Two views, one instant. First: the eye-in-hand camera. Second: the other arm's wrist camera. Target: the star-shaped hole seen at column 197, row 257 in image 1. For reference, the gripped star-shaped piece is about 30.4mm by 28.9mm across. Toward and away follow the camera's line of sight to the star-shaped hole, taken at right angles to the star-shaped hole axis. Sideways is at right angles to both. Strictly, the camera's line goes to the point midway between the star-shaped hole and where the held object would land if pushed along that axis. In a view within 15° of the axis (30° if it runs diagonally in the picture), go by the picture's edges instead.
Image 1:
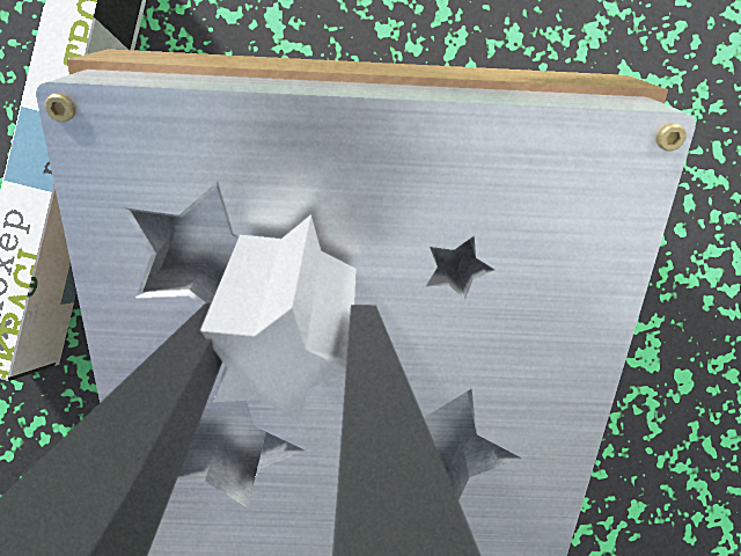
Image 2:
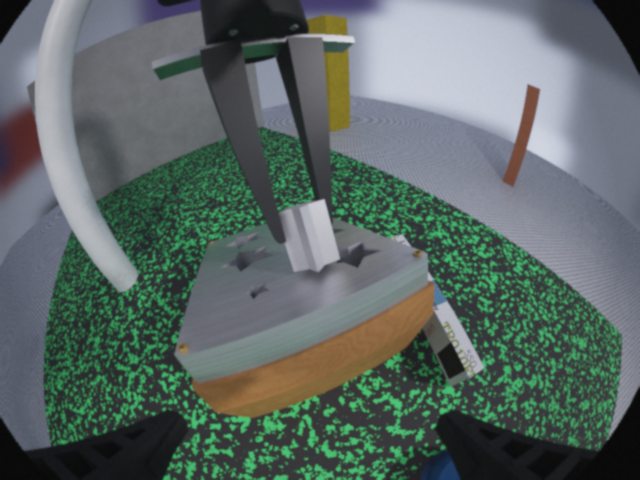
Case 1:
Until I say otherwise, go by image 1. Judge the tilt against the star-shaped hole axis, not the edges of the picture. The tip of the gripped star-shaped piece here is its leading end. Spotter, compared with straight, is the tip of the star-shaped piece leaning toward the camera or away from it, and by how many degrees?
Toward the camera, 5°

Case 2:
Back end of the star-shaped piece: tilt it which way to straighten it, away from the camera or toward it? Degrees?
Toward the camera, 5°

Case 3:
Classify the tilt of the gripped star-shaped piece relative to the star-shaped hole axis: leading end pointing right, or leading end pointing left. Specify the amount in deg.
Left, 2°

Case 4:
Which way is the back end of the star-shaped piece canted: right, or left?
It's canted right.

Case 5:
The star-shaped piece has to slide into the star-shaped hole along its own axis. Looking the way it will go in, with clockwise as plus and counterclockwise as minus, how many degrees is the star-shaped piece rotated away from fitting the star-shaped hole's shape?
-2°

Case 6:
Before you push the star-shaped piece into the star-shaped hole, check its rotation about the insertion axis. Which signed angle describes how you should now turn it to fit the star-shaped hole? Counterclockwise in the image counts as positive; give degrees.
-2°
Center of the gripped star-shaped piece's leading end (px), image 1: (294, 267)
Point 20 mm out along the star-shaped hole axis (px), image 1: (174, 293)
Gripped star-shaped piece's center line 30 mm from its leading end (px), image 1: (277, 340)
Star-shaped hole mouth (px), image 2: (351, 254)
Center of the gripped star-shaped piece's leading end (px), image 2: (316, 263)
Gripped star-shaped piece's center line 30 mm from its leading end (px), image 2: (303, 219)
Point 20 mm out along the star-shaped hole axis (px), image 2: (345, 227)
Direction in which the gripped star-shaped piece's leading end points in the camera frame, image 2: [0.27, 0.94, 0.21]
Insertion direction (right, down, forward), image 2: [0.24, 0.93, 0.29]
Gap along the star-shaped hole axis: 3.2 mm
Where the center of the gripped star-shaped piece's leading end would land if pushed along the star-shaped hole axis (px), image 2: (317, 267)
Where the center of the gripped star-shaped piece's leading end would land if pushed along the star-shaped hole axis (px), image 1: (295, 262)
